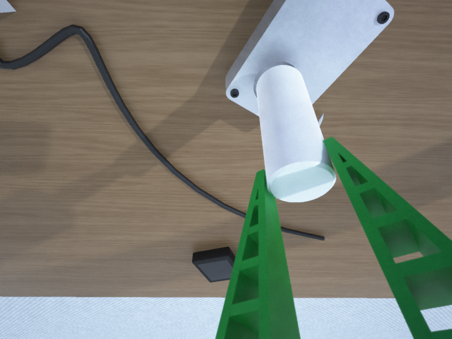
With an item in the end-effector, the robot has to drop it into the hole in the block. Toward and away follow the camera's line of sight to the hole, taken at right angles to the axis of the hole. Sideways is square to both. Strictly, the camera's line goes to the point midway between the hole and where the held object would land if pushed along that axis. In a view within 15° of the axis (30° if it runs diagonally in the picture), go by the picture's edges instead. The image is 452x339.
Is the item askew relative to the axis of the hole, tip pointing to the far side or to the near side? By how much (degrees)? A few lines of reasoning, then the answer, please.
If it were straight, the item would be seen about 27° from end-on
It's seen about 33° from end-on
Its tail end leans 33 - 27 = 6° to the far side, so its tip points to the near side
Final answer: 6° to the near side

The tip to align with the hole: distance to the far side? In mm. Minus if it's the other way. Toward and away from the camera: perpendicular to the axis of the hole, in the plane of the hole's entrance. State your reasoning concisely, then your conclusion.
Tip at (279, 86), hole at (276, 85)
Gap along the axis ≈ 11.2 mm
Pushed straight in, it lands at (276, 78)
Its miss has a component of 6.4 px to the near side
Scale that way ≈ 1.49 px/mm
Offset = 6.4 / 1.49 = 4.3 mm
Final answer: 4.3

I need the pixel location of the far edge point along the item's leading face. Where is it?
(285, 102)

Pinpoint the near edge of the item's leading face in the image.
(272, 68)

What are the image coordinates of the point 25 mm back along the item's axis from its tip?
(285, 112)

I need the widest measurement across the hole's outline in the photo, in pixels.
48

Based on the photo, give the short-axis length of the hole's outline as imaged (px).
42

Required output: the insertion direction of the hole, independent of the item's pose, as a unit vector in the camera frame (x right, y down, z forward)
[0.00, -0.68, 0.73]

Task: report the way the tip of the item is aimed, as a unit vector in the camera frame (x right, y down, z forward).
[0.01, -0.77, 0.64]

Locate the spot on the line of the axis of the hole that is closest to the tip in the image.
(279, 93)
